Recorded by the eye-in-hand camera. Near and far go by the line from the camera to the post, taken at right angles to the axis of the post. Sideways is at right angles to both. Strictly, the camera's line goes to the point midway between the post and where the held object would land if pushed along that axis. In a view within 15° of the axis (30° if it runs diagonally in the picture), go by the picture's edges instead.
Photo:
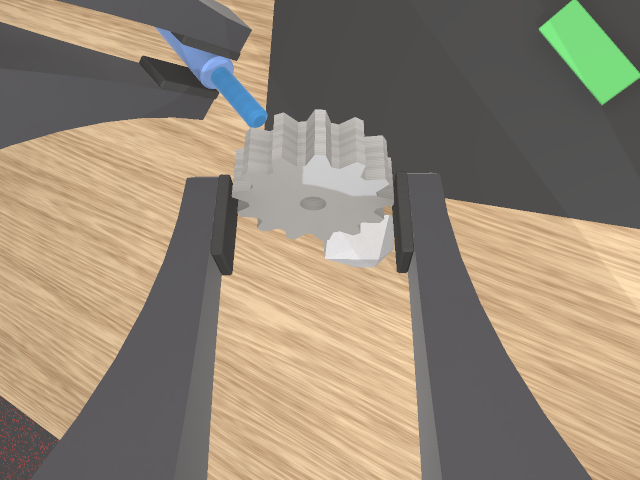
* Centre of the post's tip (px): (259, 121)
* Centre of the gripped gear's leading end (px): (313, 161)
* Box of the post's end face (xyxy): [253, 115, 265, 127]
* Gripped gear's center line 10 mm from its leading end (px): (313, 199)
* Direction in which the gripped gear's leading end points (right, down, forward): [0.00, -0.88, 0.48]
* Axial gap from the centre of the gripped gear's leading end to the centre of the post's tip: 17 mm
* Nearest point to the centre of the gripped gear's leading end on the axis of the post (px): (300, 167)
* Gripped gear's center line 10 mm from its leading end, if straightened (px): (339, 190)
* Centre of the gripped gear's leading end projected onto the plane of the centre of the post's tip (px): (272, 116)
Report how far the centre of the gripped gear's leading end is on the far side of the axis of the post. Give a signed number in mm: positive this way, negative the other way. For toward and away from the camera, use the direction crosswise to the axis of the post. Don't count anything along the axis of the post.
2
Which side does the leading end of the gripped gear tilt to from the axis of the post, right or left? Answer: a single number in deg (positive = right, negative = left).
34
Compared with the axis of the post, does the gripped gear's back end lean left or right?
Left
